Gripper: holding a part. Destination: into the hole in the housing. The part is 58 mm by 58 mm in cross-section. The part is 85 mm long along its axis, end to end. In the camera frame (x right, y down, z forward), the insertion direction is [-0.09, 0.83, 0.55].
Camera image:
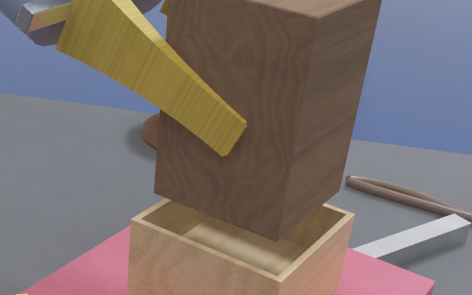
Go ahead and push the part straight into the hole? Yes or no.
Yes. It's lined up and straight, so guide it straight in.

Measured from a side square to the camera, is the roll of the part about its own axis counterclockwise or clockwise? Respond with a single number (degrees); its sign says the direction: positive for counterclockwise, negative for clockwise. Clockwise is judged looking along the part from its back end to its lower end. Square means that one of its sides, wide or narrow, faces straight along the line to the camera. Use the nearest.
-26

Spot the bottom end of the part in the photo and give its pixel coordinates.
[249, 192]

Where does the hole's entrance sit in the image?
[246, 216]

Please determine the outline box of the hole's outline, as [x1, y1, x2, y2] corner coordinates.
[140, 168, 346, 276]

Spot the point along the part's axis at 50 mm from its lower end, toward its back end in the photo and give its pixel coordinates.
[266, 78]

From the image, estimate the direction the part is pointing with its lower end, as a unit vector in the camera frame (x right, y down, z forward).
[-0.10, 0.83, 0.54]

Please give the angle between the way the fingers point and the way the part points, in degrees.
65°

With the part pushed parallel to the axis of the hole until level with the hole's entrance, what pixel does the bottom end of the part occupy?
[245, 214]

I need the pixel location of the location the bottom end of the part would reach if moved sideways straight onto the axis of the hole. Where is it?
[249, 194]
